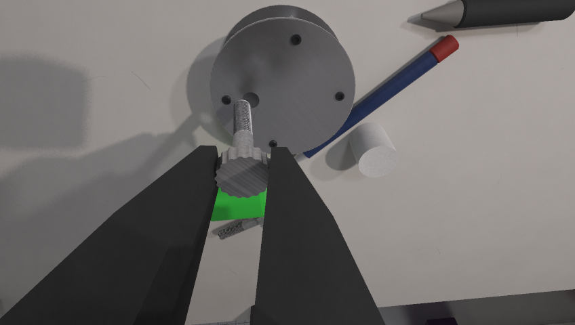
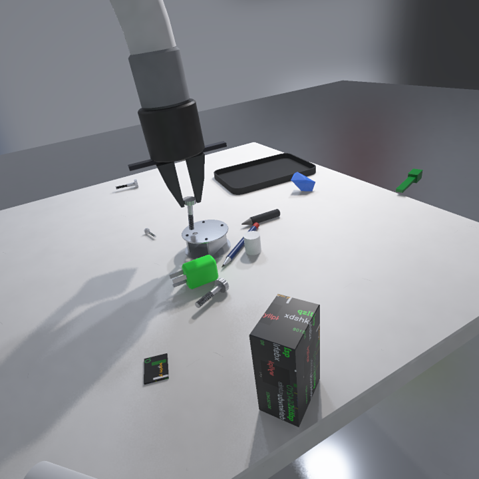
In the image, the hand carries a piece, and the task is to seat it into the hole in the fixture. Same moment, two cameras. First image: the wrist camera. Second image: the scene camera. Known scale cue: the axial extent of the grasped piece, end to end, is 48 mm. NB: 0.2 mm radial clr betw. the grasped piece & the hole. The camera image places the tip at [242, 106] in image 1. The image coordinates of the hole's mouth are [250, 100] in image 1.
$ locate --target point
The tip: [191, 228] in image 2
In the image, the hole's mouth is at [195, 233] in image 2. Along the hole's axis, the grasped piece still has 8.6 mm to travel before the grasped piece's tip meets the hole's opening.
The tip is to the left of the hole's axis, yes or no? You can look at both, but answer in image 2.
Yes

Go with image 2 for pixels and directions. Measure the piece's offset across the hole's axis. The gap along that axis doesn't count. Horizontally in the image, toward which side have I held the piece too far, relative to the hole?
The left.
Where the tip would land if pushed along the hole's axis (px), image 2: [192, 233]
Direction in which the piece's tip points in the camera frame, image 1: [-0.14, -0.65, 0.75]
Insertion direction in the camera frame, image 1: [-0.03, -0.62, 0.78]
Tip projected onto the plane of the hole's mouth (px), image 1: [243, 98]
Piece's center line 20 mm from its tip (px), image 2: [190, 216]
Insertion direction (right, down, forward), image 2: [0.11, 0.86, 0.50]
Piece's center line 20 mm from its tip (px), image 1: [242, 131]
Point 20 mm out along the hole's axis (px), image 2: [192, 221]

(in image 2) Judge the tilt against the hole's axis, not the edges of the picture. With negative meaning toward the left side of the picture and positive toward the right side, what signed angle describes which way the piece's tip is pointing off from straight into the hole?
-6°

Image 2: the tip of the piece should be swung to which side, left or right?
right
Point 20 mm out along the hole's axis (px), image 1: [247, 120]
